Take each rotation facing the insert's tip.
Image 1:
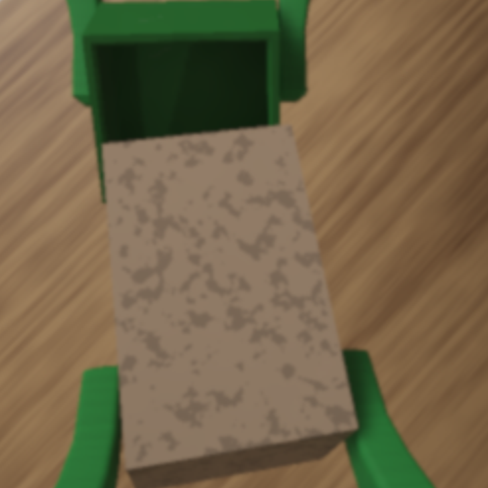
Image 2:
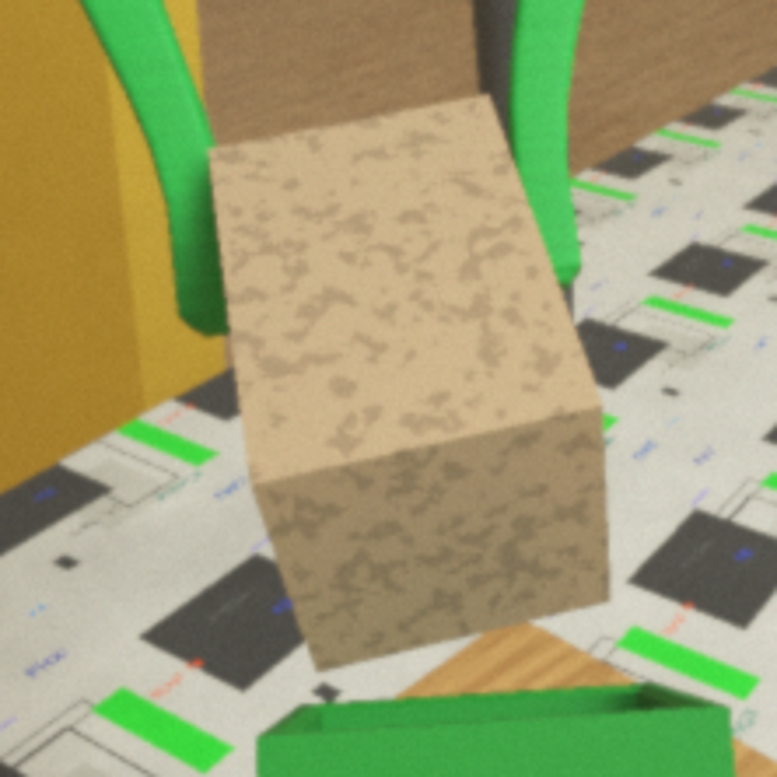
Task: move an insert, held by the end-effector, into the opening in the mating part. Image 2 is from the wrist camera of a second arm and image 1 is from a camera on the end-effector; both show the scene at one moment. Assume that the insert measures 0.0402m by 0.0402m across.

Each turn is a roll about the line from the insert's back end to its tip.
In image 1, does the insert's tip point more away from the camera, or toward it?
away

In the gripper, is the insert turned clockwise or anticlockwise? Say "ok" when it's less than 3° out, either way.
ok
